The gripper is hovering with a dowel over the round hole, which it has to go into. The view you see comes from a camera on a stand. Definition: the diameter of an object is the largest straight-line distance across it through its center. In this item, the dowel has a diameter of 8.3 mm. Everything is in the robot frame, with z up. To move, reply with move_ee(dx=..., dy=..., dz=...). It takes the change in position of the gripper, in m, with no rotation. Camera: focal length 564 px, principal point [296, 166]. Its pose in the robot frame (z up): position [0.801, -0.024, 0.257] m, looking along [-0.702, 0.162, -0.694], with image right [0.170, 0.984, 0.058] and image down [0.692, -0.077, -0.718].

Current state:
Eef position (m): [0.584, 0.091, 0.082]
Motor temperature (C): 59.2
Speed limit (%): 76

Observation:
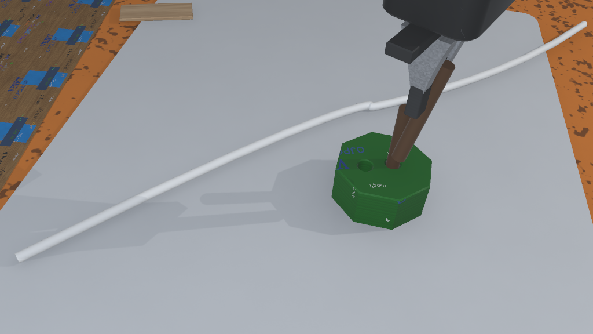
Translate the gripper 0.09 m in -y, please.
move_ee(dx=0.000, dy=-0.090, dz=0.000)
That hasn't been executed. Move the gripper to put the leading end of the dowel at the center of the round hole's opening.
move_ee(dx=-0.014, dy=-0.013, dz=-0.018)
